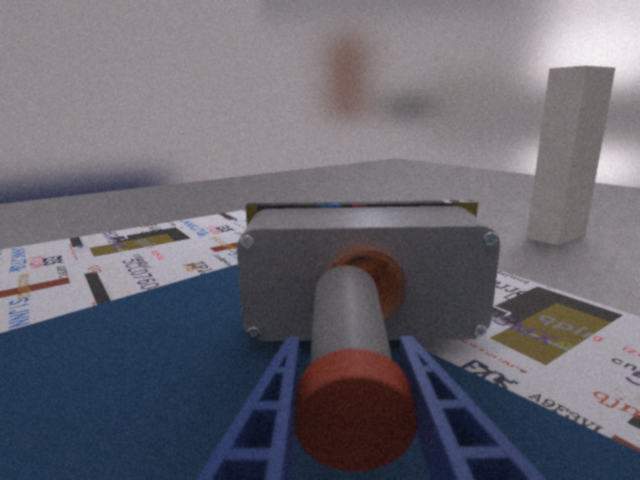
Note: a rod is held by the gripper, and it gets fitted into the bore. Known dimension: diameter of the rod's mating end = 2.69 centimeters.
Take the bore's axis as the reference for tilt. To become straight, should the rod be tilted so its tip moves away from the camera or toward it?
It should be tilted so its tip moves away from the camera.

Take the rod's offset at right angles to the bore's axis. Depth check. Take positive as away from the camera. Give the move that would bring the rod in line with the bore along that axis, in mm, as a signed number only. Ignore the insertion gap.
+1.6

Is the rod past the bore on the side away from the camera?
No

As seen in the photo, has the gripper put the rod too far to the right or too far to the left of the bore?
It has put it too far to the left.

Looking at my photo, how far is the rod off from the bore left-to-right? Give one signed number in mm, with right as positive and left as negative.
-8.9 mm
